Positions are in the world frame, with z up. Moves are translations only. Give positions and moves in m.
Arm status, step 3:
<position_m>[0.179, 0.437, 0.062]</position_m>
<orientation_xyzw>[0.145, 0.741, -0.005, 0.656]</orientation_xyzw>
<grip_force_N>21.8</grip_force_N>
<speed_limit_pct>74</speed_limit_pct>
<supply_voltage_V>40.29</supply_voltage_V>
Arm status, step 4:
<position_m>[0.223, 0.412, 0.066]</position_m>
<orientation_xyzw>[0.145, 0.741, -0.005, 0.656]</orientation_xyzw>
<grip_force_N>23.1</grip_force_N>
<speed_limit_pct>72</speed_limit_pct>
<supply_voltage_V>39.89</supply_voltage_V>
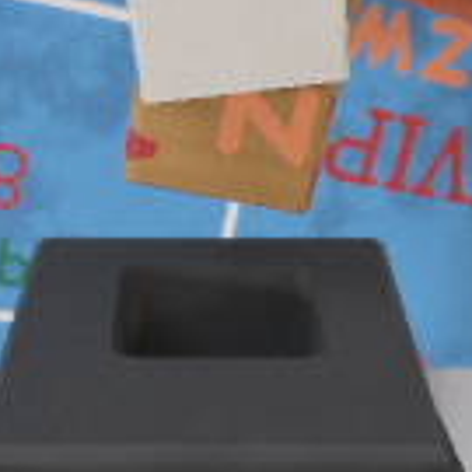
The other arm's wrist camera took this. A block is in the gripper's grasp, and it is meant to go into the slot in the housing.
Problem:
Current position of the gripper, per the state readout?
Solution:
[0.223, 0.412, 0.066]
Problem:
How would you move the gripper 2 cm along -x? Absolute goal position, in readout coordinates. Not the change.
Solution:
[0.203, 0.412, 0.066]
